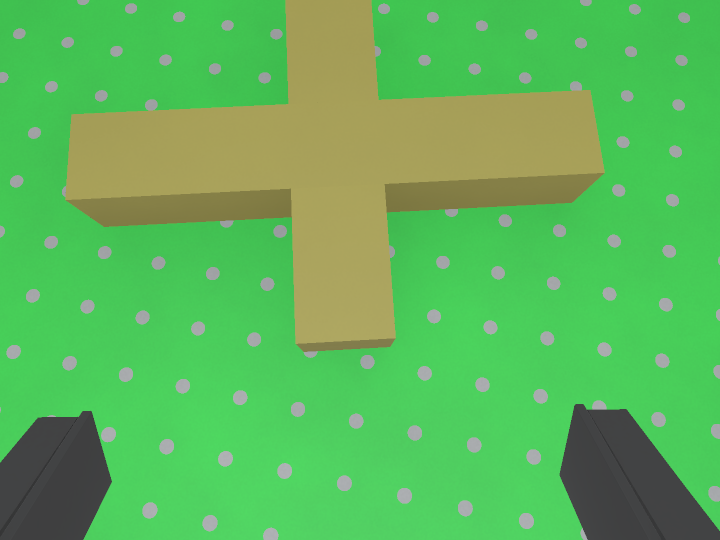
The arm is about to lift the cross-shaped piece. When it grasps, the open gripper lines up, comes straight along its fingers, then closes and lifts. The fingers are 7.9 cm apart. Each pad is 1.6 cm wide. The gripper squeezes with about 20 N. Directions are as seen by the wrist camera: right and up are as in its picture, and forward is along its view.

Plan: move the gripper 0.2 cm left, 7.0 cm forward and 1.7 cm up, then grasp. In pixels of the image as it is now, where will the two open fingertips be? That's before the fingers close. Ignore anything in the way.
(208, 313) and (471, 310)

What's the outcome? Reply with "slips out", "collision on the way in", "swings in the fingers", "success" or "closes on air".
success
